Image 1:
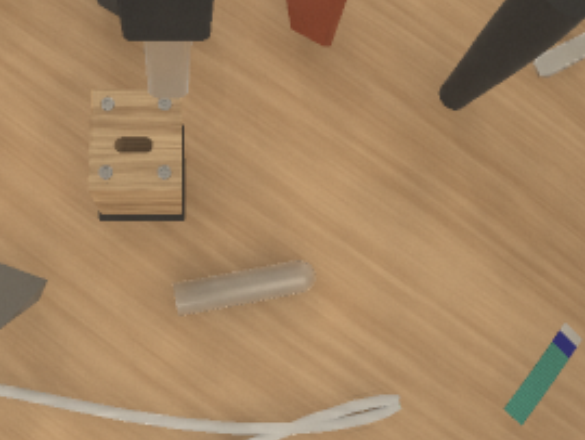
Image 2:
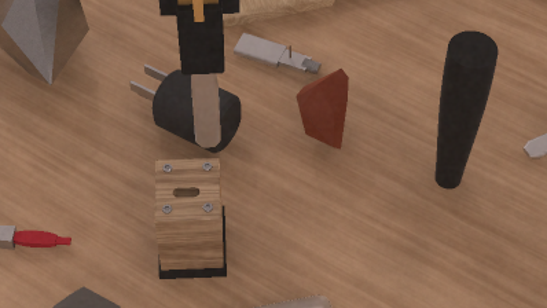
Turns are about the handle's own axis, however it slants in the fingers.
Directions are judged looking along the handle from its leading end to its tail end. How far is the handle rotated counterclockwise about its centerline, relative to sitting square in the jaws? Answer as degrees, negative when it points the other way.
0
